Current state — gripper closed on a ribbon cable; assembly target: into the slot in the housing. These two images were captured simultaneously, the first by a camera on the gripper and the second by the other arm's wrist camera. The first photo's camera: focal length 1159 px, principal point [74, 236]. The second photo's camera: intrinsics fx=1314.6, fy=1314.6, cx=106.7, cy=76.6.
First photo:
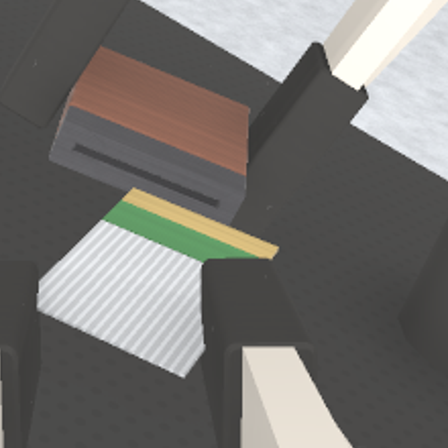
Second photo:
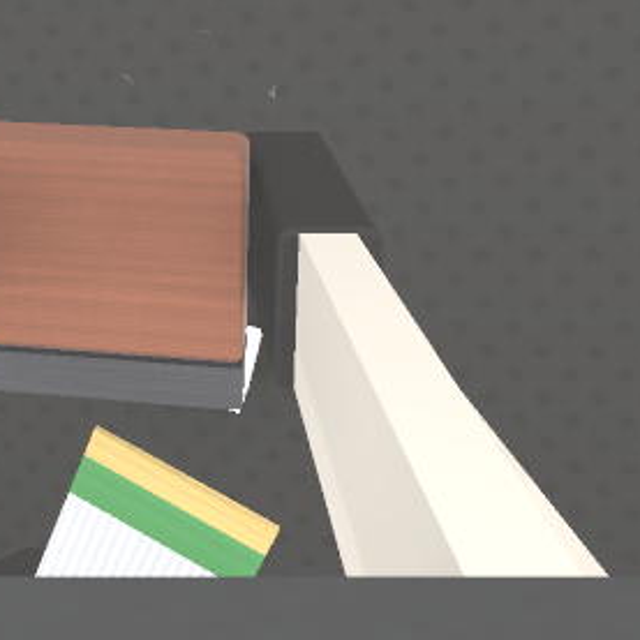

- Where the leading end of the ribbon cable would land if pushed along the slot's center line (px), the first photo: [207, 183]
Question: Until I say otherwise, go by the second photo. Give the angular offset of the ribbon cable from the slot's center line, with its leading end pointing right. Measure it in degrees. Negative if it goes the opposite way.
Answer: 19
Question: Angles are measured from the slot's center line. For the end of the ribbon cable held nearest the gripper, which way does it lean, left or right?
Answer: left
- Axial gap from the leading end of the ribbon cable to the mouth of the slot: 9.7 mm
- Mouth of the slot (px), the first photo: [146, 176]
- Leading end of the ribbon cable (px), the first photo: [204, 218]
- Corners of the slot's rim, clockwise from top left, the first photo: [76, 144], [219, 202], [215, 208], [73, 151]
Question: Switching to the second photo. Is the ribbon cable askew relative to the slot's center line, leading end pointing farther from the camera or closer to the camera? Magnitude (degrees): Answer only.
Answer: 8° closer
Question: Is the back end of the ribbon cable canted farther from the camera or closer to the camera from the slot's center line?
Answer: Farther
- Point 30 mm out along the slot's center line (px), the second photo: [116, 599]
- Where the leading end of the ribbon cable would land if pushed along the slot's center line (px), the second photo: [185, 401]
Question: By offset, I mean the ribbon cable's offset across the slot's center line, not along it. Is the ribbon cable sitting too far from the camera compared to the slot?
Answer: No
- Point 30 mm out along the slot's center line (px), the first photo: [124, 297]
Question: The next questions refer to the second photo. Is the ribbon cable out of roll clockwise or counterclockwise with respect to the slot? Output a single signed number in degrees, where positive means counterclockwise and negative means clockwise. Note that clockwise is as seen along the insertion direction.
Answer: 12
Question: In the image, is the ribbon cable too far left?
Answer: No
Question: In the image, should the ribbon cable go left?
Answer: Yes
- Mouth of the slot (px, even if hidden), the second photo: [110, 379]
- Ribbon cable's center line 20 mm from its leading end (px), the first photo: [142, 289]
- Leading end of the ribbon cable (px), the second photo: [185, 477]
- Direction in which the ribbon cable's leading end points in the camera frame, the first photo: [0.47, -0.46, 0.75]
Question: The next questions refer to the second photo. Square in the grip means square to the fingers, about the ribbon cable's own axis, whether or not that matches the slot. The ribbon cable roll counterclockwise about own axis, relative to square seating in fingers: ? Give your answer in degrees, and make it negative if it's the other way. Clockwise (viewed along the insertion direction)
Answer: -11
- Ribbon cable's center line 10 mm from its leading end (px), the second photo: [157, 539]
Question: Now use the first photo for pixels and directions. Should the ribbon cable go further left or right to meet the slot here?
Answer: left
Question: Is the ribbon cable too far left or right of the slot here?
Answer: right
